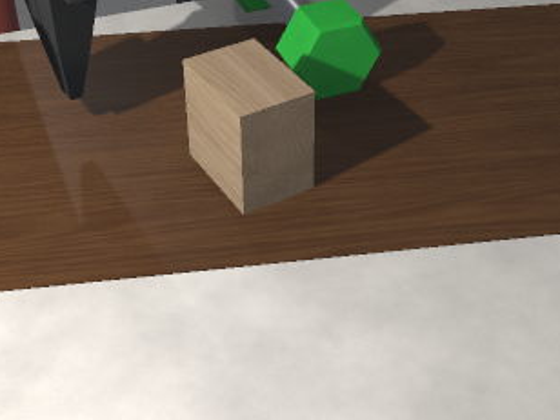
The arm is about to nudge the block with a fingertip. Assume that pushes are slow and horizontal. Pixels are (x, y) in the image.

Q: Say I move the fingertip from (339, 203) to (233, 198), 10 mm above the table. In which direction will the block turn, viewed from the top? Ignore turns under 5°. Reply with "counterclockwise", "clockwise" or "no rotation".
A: clockwise
